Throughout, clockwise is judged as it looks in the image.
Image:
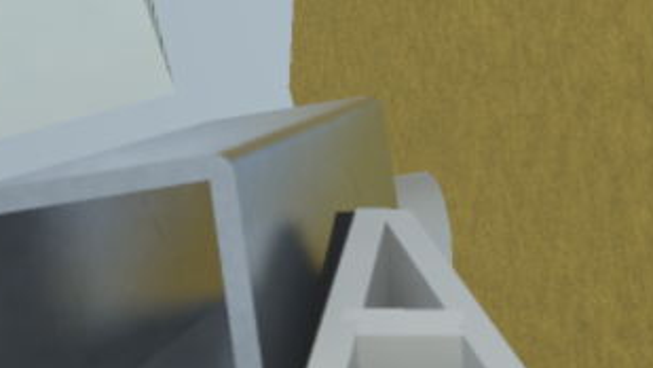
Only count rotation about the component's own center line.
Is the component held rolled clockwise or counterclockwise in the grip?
Counterclockwise
